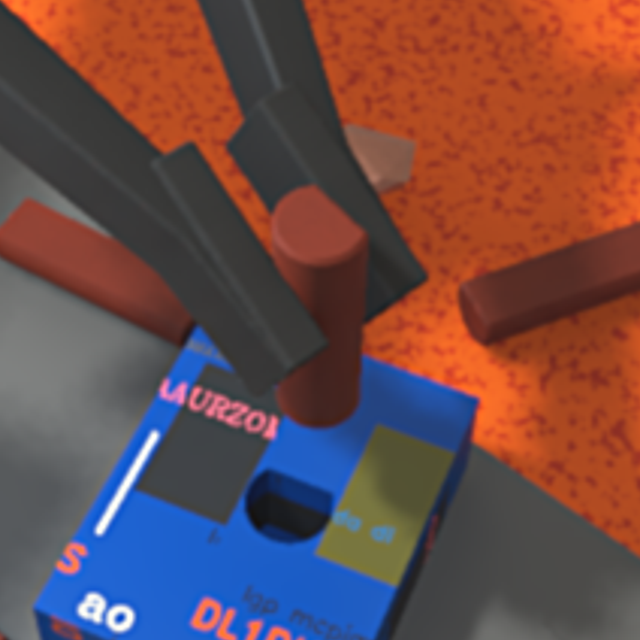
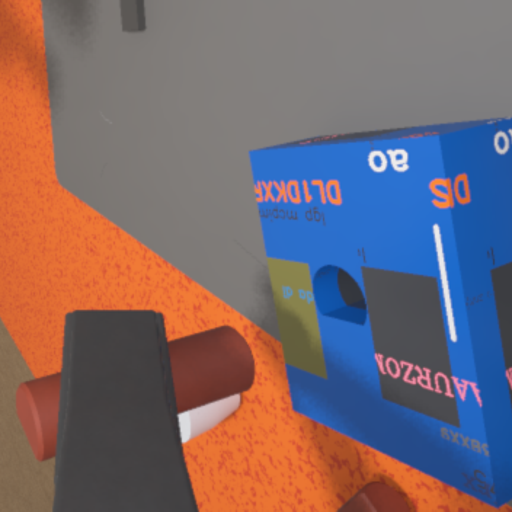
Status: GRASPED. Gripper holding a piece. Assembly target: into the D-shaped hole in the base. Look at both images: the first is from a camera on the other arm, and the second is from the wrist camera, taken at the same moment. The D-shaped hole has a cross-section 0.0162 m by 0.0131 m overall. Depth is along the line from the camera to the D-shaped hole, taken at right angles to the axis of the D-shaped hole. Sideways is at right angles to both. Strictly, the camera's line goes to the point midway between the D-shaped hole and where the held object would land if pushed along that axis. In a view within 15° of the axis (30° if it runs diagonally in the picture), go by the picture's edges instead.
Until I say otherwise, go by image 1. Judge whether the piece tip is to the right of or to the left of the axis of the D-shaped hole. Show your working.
Tip at [318, 394], D-shaped hole at [289, 502]
Gap along the axis ≈ 28.8 mm
Pushed straight in, it lands at [313, 483]
Its miss has a component of 23.7 px to the right
Scale that way ≈ 5.61 px/mm
Offset = 23.7 / 5.61 = 4.2 mm
=> right
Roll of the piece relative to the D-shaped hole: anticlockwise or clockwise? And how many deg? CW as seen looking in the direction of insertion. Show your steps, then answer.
Across its tip, its midline runs from [296, 410] to [340, 377]
Matched to the D-shaped hole, that would run from [306, 417] to [329, 371]
So it's rolled about 27° clockwise
=> clockwise, 27 deg
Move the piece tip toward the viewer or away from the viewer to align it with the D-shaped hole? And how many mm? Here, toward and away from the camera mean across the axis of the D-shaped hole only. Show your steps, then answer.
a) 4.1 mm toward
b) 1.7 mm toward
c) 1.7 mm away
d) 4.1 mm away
Image 1: tip at [318, 394], D-shaped hole at [289, 502]
Image 2: tip at [236, 357], D-shaped hole at [338, 299]
Let g be the gap along the axis, d the offset away from image 1's camera, and s the offset to the right in image 1
s ≈ 4.2 mm
In image 1 it looks 17.9 mm out along the axis: 0.5 g + 0.87 d - 0.01 s = 17.9
In image 2 it looks 24.7 mm out along the axis: 0.76 g + 0.02 d + 0.65 s = 24.7
Solving: g = 28.8 mm, d = 4.1 mm
=> a
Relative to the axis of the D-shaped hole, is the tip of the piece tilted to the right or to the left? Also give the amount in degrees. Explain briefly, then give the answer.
Tip at [318, 394]
30 mm back along its center line: [319, 292]
If it were straight, that would be at [324, 284]
The difference has a component of 4.0 px to the left
At about 6.6 px/mm, that's 4.0 / 6.6 = 0.6 mm
Its tail end leans asin(0.6 / 30) = 1° that way, so its tip points to the right
=> right, 1 deg
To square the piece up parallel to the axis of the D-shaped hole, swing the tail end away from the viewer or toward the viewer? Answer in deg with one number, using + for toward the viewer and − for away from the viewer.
-3
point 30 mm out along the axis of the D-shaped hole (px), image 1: [292, 410]
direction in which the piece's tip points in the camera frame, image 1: [0.00, 0.58, 0.81]
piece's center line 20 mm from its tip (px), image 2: [156, 382]
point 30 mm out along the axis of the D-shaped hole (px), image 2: [234, 337]
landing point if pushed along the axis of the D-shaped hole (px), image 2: [334, 319]
